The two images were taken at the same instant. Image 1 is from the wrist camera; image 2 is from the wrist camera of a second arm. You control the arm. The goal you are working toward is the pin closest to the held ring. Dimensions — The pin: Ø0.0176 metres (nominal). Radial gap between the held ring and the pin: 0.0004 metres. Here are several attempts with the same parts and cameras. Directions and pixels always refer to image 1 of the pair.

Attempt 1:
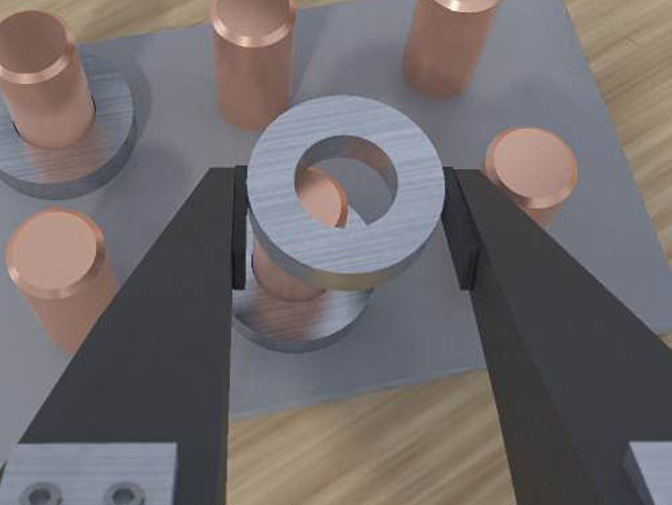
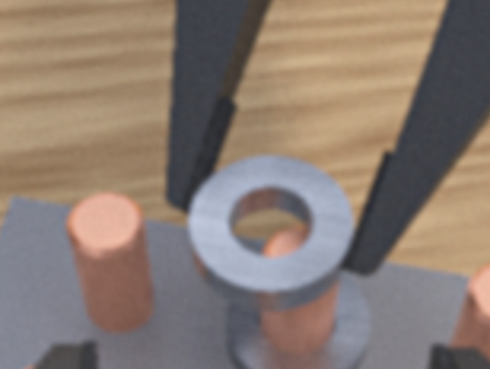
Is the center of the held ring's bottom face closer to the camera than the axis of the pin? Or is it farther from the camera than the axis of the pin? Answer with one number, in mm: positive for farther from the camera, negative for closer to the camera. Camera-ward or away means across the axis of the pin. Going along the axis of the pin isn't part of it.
1.5

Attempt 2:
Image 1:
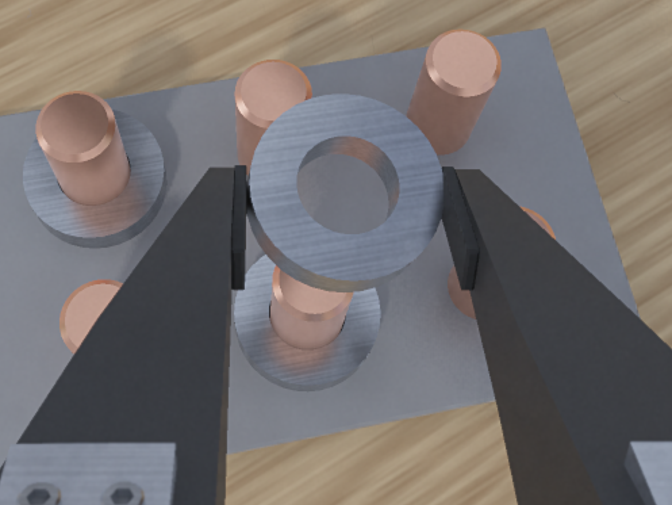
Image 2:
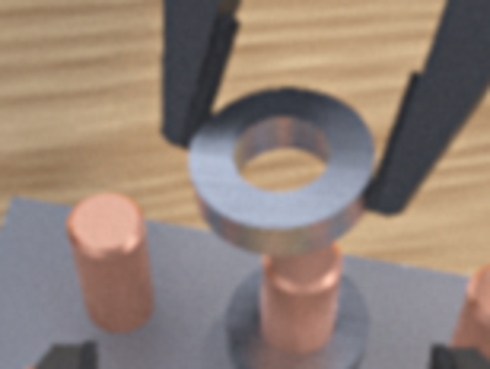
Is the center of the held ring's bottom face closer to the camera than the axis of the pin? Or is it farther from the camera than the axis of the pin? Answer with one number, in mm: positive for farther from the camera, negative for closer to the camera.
6.5

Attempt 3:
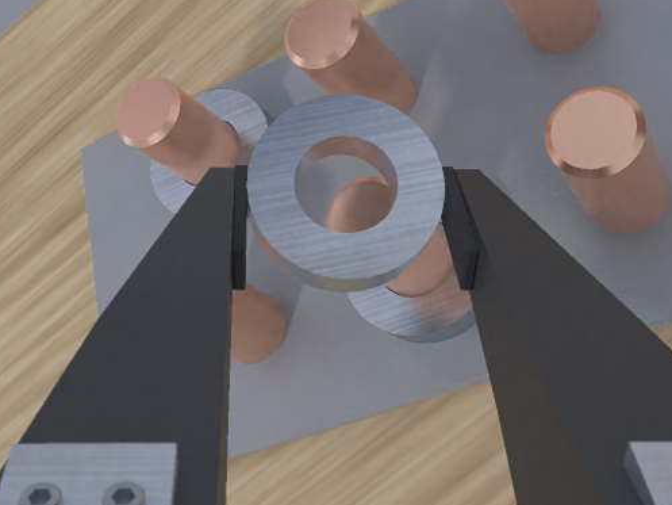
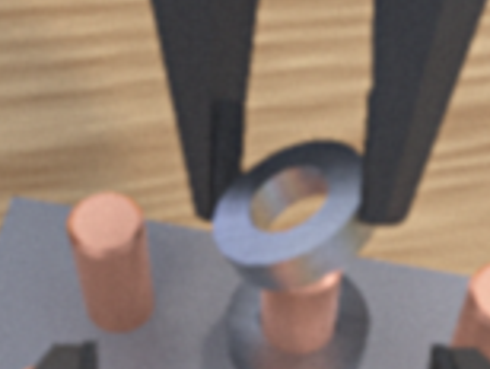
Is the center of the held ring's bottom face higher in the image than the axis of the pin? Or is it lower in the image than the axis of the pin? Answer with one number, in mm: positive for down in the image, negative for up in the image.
0.2
